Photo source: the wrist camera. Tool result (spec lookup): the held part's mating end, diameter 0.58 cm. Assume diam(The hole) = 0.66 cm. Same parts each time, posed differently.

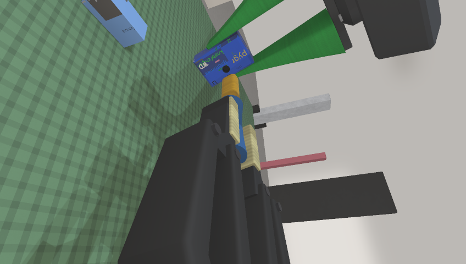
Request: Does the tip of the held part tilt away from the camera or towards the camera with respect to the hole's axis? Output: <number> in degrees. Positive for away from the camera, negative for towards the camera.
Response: 0
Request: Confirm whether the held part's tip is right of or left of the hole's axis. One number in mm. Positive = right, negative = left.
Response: 3.4
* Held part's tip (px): [230, 77]

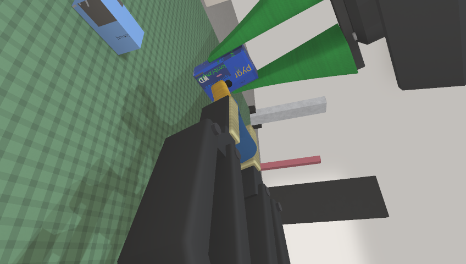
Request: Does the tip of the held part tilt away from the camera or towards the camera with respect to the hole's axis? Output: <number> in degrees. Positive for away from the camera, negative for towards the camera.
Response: 6
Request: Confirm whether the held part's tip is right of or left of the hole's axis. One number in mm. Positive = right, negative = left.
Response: -7.9
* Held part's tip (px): [218, 84]
